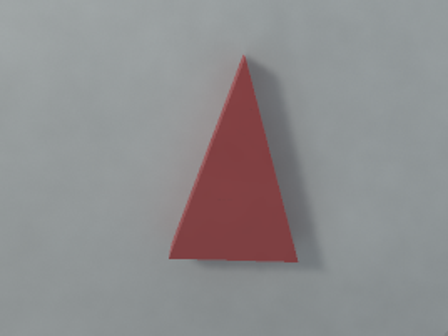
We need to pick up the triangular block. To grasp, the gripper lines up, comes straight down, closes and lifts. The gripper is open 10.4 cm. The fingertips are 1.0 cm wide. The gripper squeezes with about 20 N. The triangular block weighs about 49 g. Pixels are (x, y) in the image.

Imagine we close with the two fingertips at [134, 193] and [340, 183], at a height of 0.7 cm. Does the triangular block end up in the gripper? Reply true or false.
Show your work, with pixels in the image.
Way in: clear.
The fingers overlap it by 0.9 cm from their tips.
Width at the pads: 4.5 cm
Once gripped, the pads press on it about 20° from head-on.
Weight: about 49 g
Center of mass: [236, 191], 0.1 cm horizontally from the middle of where it's gripped
The pads can hold that.
Answer: true
